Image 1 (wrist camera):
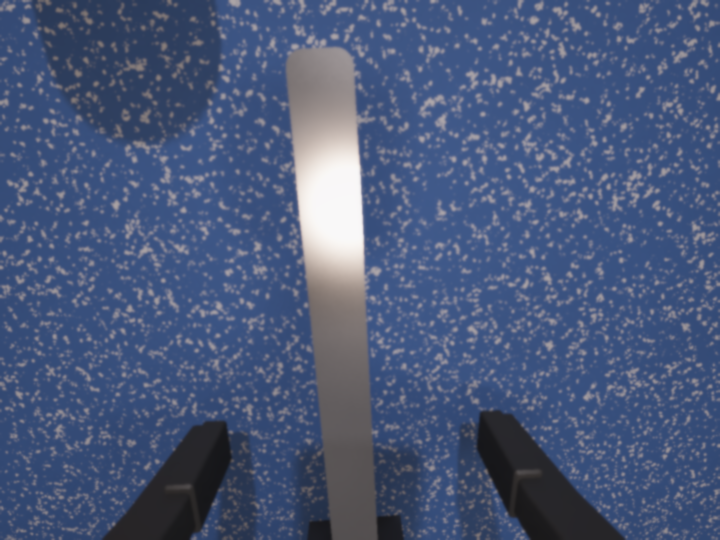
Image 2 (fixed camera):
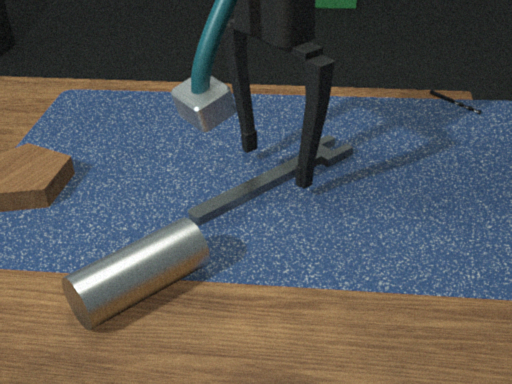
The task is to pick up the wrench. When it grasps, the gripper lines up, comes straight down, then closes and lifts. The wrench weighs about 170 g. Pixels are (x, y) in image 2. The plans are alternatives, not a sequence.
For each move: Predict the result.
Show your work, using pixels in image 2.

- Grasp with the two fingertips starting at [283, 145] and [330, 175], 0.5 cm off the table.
Way in: clear.
The fingers overlap it by 0.3 cm from their tips.
Width at the pads: 1.4 cm
Once gripped, the pads press on it head-on.
Weight: about 170 g
Center of mass: [279, 175], 3.3 cm horizontally from the middle of where it's gripped
The pads can hold that.
Answer: It's held firmly, and lifts cleanly.

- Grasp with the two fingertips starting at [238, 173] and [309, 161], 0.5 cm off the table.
Way in: a finger hits the wrench at [312, 154].
Answer: A finger hits the wrench on the way in.

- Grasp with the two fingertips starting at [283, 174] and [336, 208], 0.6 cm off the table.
Way in: a finger hits the wrench at [284, 168].
Answer: A finger hits the wrench on the way in.

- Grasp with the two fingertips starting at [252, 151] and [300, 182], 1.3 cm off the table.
Way in: clear.
Between the pads: nothing. They close 0.5 cm short of it.
Answer: The fingers miss it, and close on air.

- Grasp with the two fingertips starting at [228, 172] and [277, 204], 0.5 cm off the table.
Way in: clear.
The fingers overlap it by 0.4 cm from their tips.
Width at the pads: 1.3 cm
Once gripped, the pads press on it head-on.
Weight: about 170 g
Center of mass: [279, 175], 3.0 cm horizontally from the middle of where it's gripped
The pads can hold that.
Answer: It's held firmly, and lifts cleanly.

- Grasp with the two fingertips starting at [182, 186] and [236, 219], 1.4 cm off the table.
Way in: clear.
Between the pads: nothing. They close 0.6 cm short of it.
Answer: The fingers miss it, and close on air.
